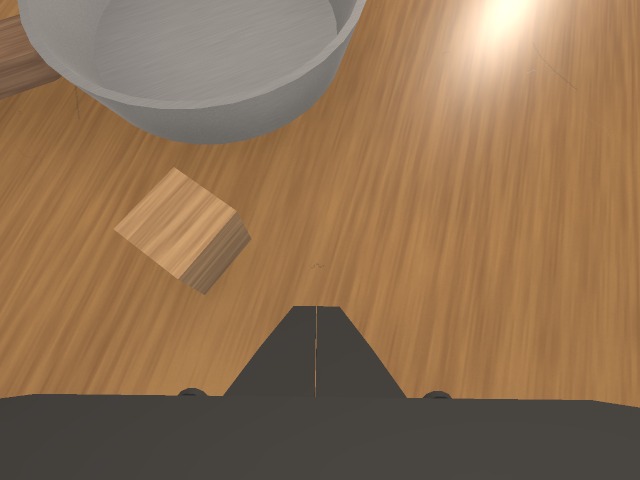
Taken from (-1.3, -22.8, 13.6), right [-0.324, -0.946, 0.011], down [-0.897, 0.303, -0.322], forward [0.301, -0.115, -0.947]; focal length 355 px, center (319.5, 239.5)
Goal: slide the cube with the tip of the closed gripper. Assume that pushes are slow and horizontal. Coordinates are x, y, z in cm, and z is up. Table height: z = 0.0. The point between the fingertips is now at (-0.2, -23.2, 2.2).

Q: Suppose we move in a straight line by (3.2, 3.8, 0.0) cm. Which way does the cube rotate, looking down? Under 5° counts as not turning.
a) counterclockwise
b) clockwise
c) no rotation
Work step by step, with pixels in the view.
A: The push goes from (316, 324) to (174, 267).
In the view, it goes mostly left.
The center of mass is at (190, 234). Projected to the push's height, it's at (182, 226).
The push's line passes below the center of mass.
Pushing left, below the center of mass, turns it clockwise.
Answer: b

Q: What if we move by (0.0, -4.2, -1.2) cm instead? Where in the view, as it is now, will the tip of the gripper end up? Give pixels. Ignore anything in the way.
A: (426, 289)
